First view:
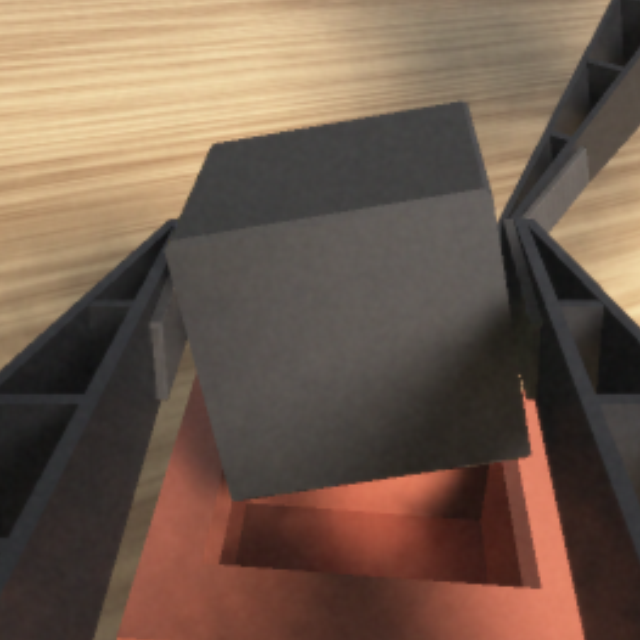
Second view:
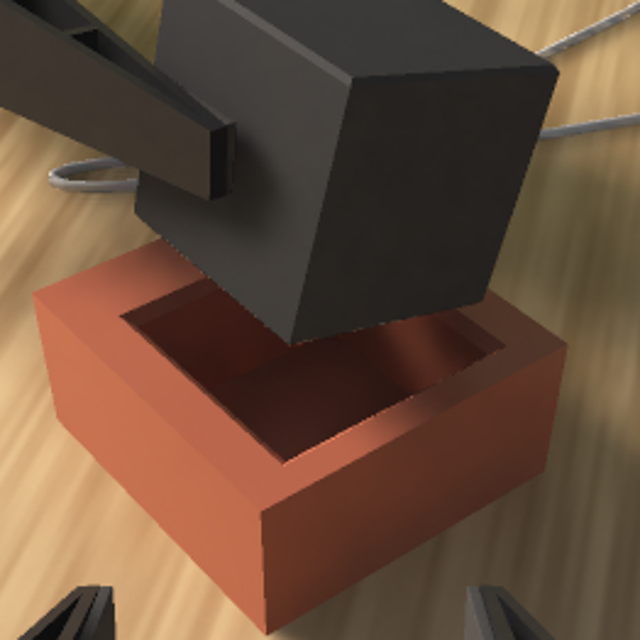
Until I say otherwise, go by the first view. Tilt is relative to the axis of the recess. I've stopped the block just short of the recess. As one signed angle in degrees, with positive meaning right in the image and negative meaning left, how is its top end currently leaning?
-15°
